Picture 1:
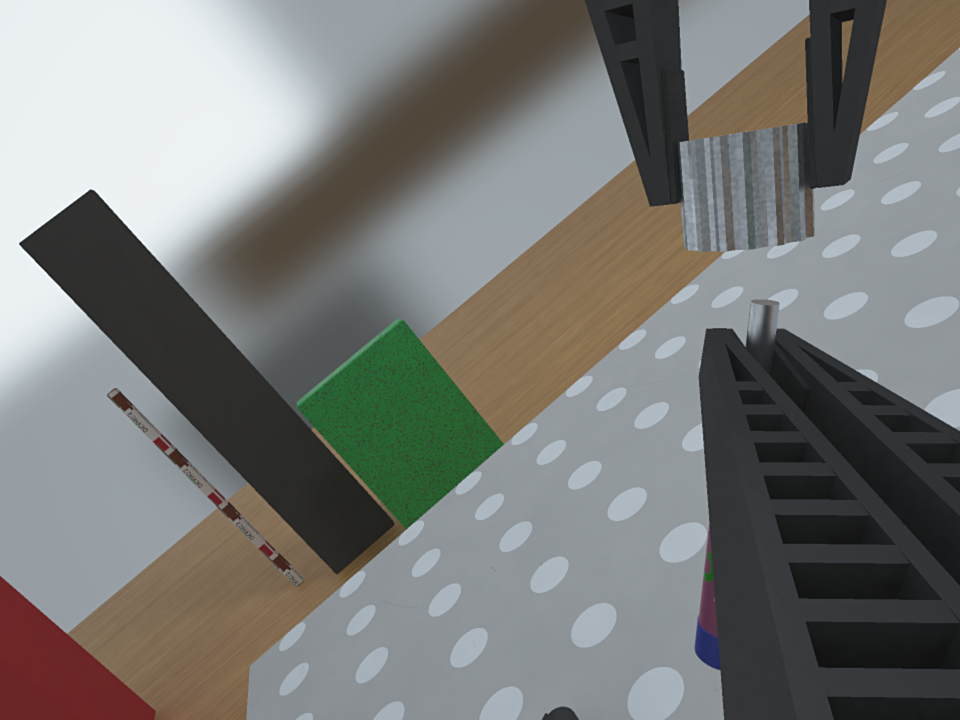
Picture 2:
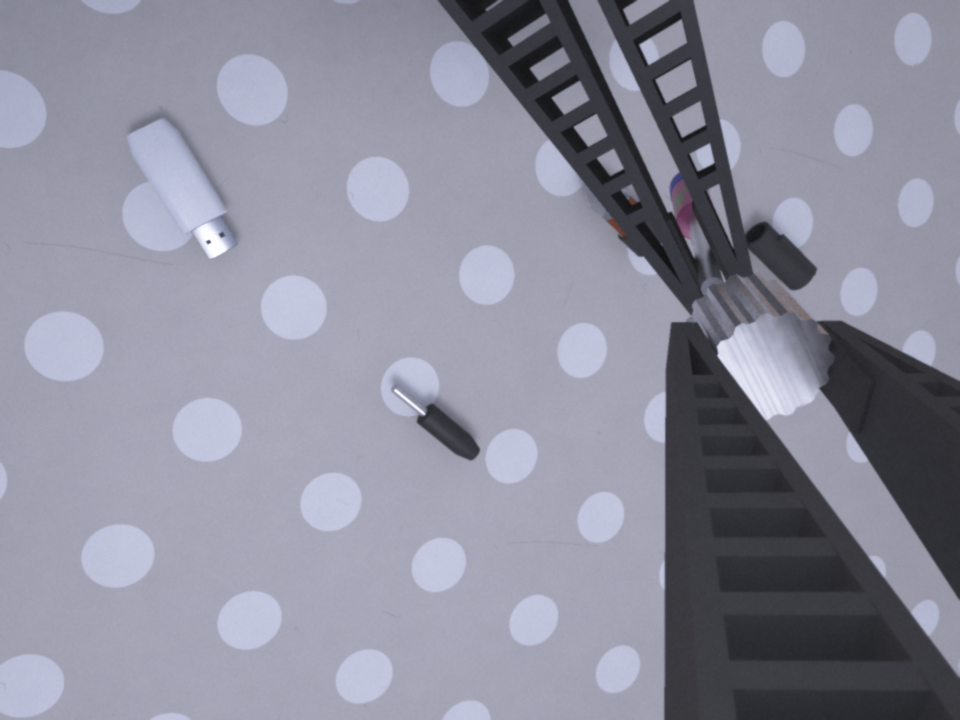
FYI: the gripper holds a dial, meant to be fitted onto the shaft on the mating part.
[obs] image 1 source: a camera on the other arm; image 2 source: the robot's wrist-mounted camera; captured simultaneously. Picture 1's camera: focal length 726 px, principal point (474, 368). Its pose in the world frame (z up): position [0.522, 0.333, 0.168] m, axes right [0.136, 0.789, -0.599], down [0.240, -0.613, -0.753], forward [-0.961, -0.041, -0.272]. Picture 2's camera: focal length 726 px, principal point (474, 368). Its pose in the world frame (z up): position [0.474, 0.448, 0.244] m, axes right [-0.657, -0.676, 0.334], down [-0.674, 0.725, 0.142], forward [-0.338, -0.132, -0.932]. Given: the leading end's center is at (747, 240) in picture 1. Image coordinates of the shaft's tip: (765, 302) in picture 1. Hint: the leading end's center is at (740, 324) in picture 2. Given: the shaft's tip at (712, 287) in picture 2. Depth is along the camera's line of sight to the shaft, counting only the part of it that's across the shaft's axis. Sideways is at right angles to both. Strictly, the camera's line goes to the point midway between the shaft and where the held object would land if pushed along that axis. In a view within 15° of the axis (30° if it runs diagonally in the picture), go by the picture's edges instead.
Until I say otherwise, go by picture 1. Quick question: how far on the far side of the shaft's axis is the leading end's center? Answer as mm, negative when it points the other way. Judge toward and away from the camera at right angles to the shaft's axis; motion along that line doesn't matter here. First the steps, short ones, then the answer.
Picture 1: leading end at (747, 240), shaft at (765, 302)
Picture 2: leading end at (740, 324), shaft at (712, 287)
Let g be the gap along the axis, d the offset away from picture 1's camera, and s the offset to the right in picture 1
s ≈ -4.3 mm
In picture 1 it looks 11.2 mm out along the axis: 0.98 g + 0.21 d = 11.2
In picture 2 it looks 8.9 mm out along the axis: 0.42 g + 0.9 d - 0.15 s = 8.9
Solving: g = 10.5 mm, d = 4.3 mm
So: 4.3

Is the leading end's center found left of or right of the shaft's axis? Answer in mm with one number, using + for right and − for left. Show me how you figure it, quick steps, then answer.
Leading end at (747, 240), shaft at (765, 302)
Gap along the axis ≈ 10.5 mm
Pushed straight on, it lands at (741, 295)
Its miss has a component of 24.2 px left
Scale that way ≈ 5.66 px/mm
Offset = 24.2 / 5.66 = 4.3 mm
So: -4.3

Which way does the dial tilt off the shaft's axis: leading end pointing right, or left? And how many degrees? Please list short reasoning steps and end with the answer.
Leading end at (747, 240)
10 mm back along its center line: (744, 186)
If it were straight, that would be at (754, 186)
The difference has a component of 9.1 px left
At about 5.78 px/mm, that's 9.1 / 5.78 = 1.6 mm
Its tail end leans asin(1.6 / 10) = 9° that way, so its leading end points right
So: Right, 9°

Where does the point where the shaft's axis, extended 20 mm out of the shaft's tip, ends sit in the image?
(779, 191)

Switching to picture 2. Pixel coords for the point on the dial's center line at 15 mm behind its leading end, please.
(763, 356)

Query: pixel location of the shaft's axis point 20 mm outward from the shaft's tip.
(722, 328)

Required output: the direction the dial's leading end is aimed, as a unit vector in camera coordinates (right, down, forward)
[0.03, -0.47, 0.88]

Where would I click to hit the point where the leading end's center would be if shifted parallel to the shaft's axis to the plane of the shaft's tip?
(733, 303)

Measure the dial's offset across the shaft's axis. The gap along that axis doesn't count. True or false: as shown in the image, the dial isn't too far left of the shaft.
True

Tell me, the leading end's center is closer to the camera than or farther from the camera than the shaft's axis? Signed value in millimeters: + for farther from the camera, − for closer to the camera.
5.1
